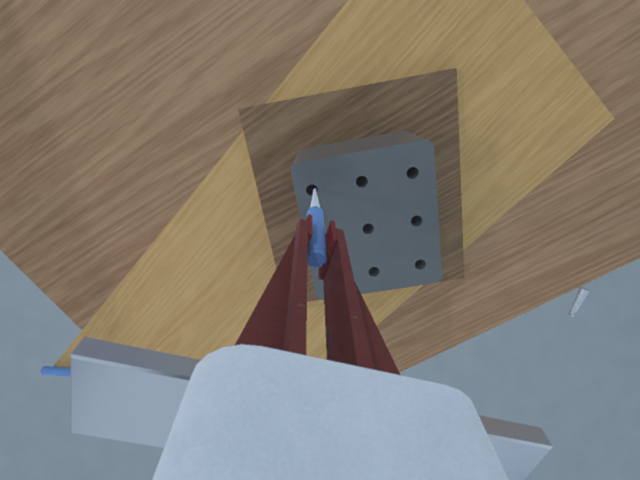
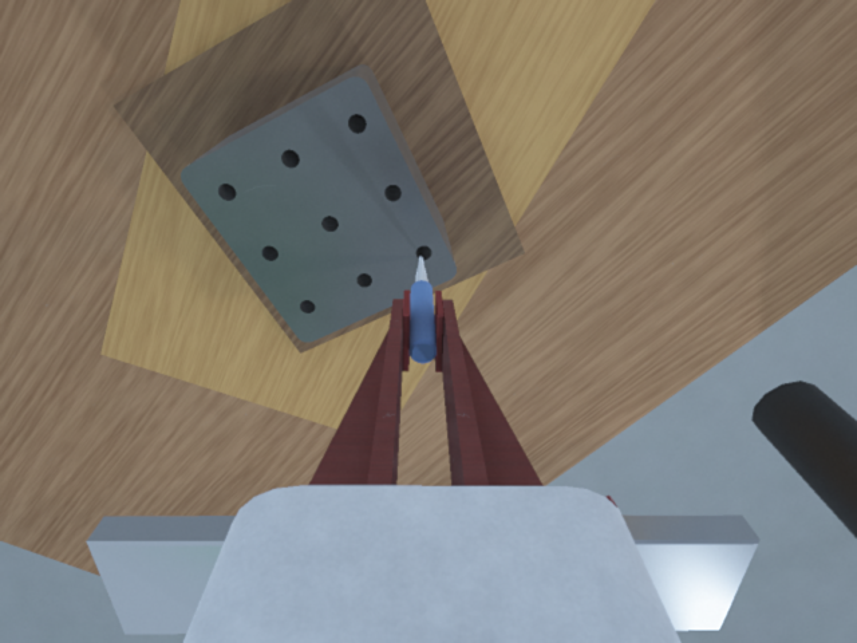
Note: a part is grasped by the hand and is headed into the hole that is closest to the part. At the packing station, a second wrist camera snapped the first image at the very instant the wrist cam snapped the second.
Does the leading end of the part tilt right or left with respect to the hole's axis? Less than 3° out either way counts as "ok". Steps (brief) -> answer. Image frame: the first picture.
Leading end at [314, 189]
50 mm back along its center line: [315, 219]
If it were straight, that would be at [313, 211]
The difference has a component of 2.3 px right
At about 1.88 px/mm, that's 2.3 / 1.88 = 1.2 mm
Its tail end leans asin(1.2 / 50) = 1° that way, so its leading end points left
=> ok
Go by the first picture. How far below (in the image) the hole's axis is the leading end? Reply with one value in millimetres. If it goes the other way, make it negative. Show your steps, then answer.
Leading end at [314, 189], hole at [311, 190]
Gap along the axis ≈ 2.2 mm
Pushed straight in, it lands at [314, 188]
Its miss has a component of 1.4 px up in the image
Scale that way ≈ 1.48 px/mm
Offset = 1.4 / 1.48 = 0.9 mm
=> -0.9
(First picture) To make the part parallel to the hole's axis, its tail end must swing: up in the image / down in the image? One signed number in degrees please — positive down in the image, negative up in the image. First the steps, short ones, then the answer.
Leading end at [314, 189]
50 mm back along its center line: [315, 219]
If it were straight, that would be at [313, 211]
The difference has a component of 8.2 px down in the image
At about 1.79 px/mm, that's 8.2 / 1.79 = 4.6 mm
Its tail end leans asin(4.6 / 50) = 5° that way, so its leading end points up in the image
=> -5
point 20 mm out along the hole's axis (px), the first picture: [311, 198]
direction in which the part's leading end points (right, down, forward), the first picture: [-0.02, -0.45, 0.89]
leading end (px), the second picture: [420, 257]
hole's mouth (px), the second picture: [423, 252]
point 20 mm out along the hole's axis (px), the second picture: [426, 270]
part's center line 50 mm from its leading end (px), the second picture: [421, 298]
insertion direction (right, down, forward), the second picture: [-0.07, -0.52, 0.85]
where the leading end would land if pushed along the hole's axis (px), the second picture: [420, 255]
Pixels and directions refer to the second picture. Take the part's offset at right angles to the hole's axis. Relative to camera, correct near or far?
Near
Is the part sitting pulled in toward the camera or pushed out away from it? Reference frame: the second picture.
Pushed out away from the camera, 1.2 mm.
